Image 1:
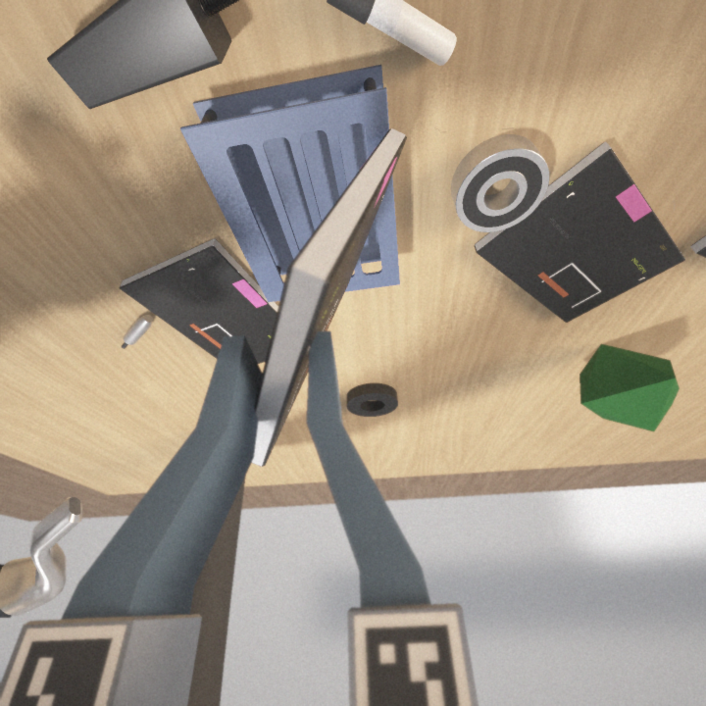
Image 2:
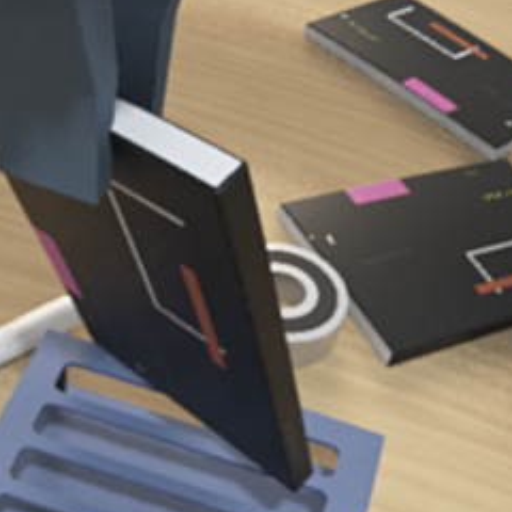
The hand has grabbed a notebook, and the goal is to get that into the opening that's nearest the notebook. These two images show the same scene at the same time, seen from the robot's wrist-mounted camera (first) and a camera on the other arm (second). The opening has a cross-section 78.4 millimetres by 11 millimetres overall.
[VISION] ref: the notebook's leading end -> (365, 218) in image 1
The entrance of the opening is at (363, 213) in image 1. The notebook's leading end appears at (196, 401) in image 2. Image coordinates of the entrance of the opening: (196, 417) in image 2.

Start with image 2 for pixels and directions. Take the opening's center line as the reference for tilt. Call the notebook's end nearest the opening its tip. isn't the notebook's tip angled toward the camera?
no
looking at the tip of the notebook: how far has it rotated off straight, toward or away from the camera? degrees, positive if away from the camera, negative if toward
+11°
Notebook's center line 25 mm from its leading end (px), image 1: (353, 242)
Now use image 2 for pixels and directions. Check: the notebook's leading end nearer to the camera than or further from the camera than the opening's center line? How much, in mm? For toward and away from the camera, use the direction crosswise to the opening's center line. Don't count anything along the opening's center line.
0.8 mm further
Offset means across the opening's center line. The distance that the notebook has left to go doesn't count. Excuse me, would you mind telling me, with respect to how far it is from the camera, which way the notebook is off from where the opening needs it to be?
Too far from the camera
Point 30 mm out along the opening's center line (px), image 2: (211, 343)
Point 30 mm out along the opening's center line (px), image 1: (367, 255)
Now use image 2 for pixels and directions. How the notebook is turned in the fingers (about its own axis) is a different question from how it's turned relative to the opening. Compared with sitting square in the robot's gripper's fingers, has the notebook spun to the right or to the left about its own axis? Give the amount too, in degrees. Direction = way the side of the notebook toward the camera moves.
22 degrees left
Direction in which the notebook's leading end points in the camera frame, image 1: [0.23, -0.66, 0.72]
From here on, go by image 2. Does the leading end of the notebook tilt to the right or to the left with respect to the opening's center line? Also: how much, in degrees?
16 degrees right
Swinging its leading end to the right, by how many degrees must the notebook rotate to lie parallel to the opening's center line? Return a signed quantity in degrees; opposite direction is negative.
-16
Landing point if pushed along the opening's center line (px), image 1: (364, 211)
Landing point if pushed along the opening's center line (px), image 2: (193, 414)
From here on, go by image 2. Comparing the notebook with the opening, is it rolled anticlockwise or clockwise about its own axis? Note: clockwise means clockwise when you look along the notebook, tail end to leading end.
Clockwise
